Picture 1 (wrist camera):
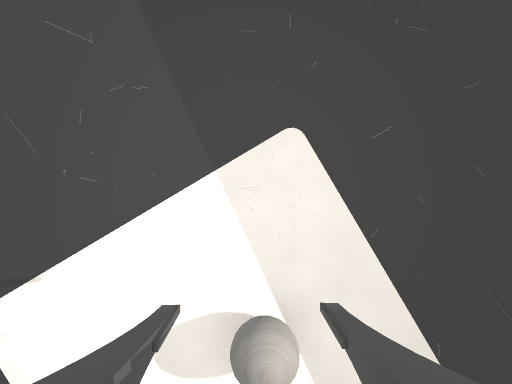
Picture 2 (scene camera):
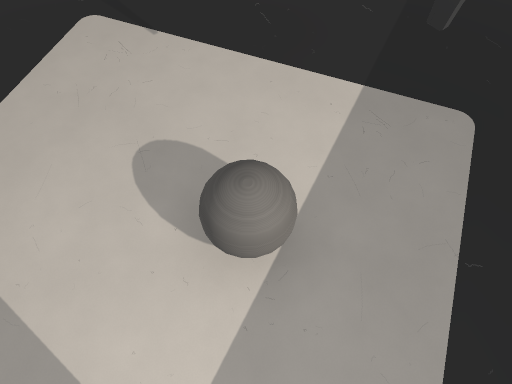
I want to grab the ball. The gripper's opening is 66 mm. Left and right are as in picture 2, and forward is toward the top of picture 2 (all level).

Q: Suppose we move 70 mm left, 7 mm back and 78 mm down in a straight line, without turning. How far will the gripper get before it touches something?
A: All the way
